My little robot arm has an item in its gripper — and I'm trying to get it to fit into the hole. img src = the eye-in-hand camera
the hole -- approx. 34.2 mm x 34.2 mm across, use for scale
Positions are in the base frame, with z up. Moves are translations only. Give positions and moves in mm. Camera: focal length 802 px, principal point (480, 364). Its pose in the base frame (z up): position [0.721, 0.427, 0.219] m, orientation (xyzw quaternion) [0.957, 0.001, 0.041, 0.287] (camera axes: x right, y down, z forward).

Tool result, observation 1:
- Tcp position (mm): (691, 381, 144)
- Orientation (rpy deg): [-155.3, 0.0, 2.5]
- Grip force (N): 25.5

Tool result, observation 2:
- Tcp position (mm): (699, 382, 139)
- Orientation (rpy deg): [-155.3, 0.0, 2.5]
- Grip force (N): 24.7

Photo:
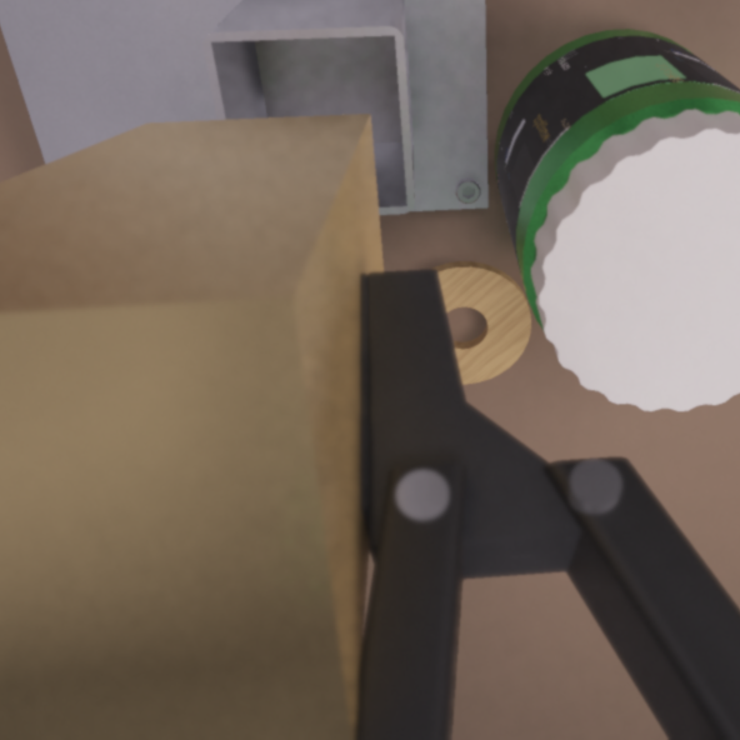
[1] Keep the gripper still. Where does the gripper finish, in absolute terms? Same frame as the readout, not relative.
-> (699, 382, 139)
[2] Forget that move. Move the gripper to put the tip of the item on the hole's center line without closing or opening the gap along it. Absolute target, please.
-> (702, 386, 139)
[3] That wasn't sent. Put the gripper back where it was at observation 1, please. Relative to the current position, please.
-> (-8, -1, 5)
